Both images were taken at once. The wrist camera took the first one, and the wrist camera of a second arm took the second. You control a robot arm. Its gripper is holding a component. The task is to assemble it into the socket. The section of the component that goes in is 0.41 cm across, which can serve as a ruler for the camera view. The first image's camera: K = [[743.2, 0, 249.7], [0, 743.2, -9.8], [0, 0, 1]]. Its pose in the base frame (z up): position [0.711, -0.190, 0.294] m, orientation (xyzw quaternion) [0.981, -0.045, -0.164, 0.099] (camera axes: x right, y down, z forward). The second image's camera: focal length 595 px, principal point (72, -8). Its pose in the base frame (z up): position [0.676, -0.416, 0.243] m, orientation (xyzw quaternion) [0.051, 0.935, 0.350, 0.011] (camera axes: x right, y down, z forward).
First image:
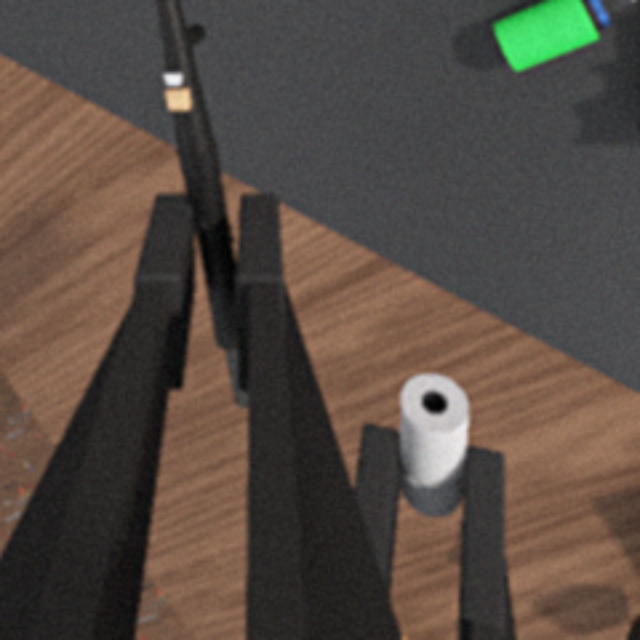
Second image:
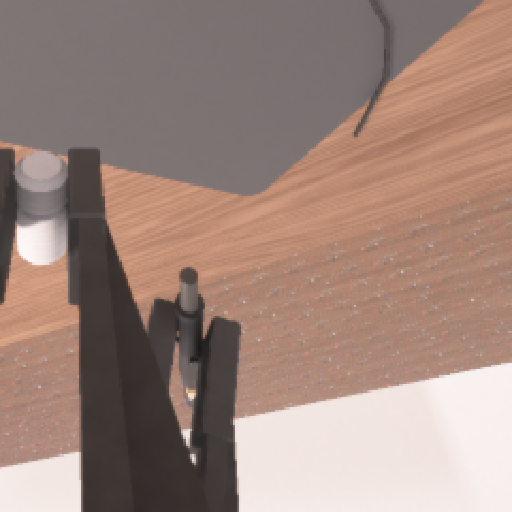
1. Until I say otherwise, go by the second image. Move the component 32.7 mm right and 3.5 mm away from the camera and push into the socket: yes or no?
No. That move goes the wrong way. Swing the component's rear end 7° left and 10° toward the camera, pivoting on its tip. Move the component 32.7 mm left and 3.5 mm away from the camera. Then guide it straight in.
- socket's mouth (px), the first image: (434, 402)
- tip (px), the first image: (246, 399)
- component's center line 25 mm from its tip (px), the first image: (221, 275)
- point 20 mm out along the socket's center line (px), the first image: (438, 317)
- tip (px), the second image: (189, 275)
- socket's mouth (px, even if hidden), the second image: (42, 242)
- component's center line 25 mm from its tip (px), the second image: (190, 326)
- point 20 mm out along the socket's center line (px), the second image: (43, 297)
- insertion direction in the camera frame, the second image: [0.01, -0.87, -0.49]
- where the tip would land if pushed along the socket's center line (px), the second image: (189, 274)
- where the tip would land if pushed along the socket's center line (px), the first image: (246, 401)
